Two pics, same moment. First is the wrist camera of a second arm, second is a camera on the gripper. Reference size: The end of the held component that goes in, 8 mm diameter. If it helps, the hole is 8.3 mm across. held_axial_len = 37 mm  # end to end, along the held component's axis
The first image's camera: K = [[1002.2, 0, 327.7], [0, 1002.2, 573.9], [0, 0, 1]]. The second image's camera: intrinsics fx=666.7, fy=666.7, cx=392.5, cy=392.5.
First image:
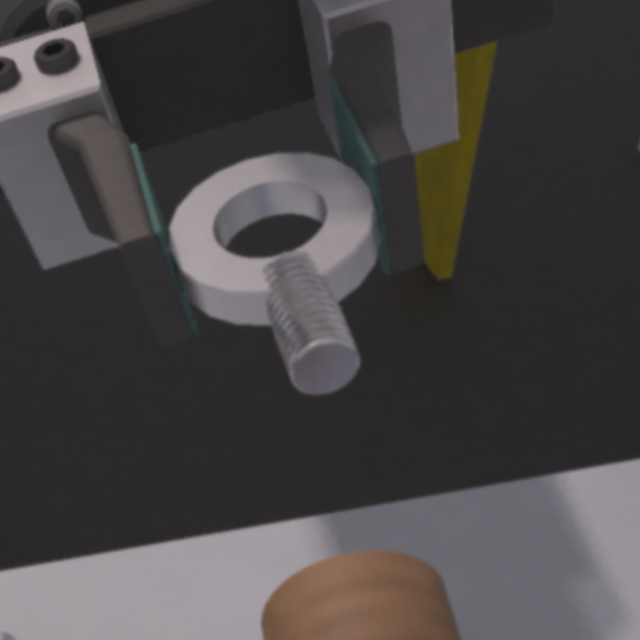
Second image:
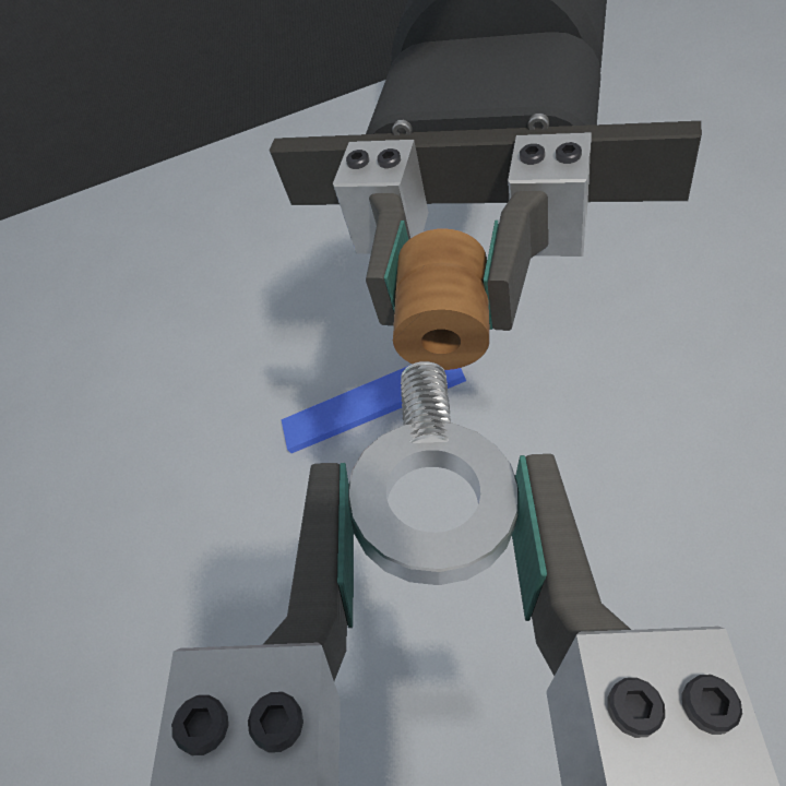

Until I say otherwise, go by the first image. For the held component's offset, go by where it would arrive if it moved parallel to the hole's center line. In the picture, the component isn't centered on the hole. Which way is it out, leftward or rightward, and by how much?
Rightward, 3.2 mm

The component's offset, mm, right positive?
3.2 mm

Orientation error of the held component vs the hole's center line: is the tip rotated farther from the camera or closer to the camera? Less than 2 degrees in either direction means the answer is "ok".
farther

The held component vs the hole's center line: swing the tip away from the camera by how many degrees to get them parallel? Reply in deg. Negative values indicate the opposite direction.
-5

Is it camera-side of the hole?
Yes.

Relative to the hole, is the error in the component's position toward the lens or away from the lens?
Toward the lens
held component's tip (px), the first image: (325, 369)
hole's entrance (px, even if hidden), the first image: (354, 611)
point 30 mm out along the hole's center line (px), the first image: (310, 423)
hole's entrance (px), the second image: (441, 341)
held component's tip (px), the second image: (423, 375)
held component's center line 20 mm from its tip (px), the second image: (431, 475)
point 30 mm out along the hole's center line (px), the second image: (439, 469)
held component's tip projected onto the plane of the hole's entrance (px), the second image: (426, 287)
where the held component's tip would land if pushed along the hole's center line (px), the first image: (361, 507)

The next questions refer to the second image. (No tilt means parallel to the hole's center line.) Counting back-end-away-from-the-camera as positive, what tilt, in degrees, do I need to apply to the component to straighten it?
5 degrees

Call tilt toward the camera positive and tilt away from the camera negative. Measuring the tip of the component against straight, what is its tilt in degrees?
-5°
